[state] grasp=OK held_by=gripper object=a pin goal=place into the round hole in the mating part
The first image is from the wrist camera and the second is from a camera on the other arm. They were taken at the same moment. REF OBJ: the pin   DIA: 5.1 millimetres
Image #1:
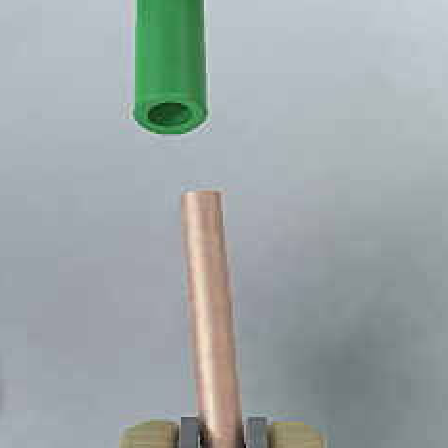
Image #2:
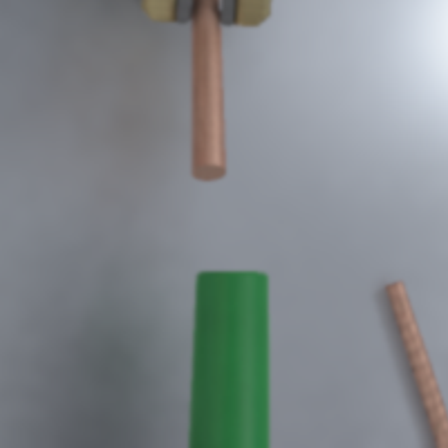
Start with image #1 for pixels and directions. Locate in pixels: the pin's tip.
[200, 196]
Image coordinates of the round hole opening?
[170, 116]
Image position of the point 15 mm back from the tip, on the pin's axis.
[211, 319]
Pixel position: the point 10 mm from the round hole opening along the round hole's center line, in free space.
[170, 181]
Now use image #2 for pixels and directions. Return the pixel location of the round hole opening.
[232, 272]
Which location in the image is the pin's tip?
[208, 172]
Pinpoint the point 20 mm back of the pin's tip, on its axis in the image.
[207, 56]
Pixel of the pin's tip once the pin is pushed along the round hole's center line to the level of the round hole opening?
[204, 272]
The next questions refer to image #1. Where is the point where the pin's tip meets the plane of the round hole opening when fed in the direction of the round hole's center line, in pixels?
[198, 114]
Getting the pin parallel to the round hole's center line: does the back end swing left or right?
left
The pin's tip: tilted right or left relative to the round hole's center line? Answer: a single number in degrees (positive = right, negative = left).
-4
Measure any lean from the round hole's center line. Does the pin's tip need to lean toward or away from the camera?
It needs to lean away from the camera.
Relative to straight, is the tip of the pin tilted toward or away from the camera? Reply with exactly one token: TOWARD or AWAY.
TOWARD
